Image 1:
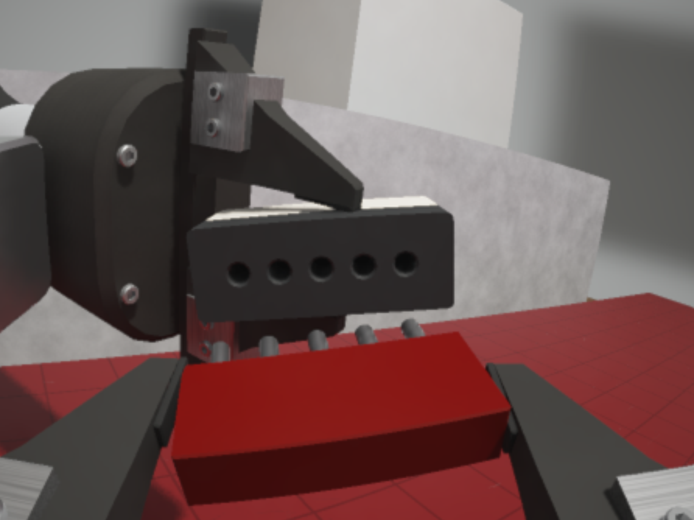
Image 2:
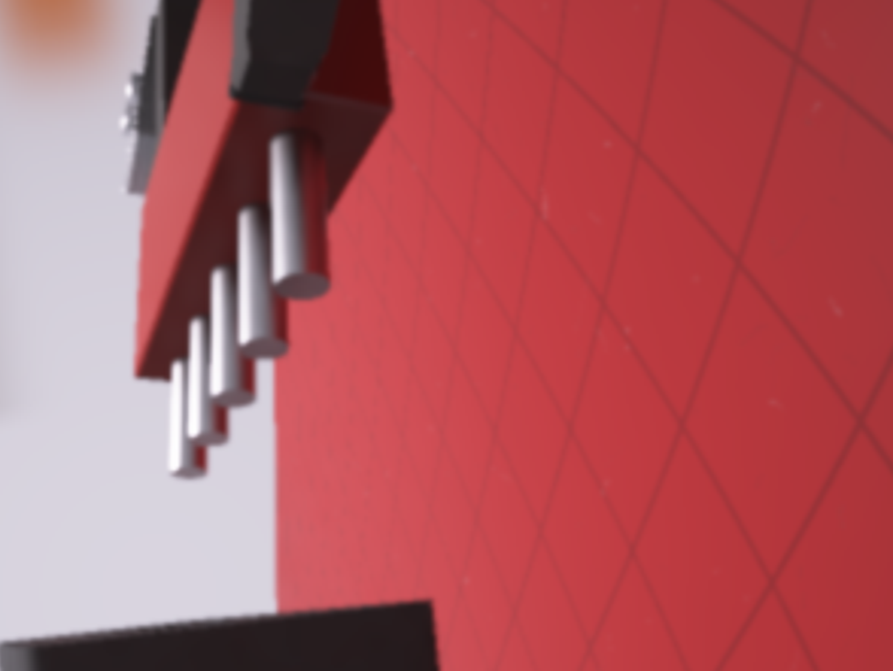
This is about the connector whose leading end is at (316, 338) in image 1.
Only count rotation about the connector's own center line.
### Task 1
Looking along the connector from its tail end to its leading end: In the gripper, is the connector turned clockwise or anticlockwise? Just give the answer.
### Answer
Anticlockwise
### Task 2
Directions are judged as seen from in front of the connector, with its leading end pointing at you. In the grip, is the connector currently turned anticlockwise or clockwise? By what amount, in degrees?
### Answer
Clockwise, 3 degrees
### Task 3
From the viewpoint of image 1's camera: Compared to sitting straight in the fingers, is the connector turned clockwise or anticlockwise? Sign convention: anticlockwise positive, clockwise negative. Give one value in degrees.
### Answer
3
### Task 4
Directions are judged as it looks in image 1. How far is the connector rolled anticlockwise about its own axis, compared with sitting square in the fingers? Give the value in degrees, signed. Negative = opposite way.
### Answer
3
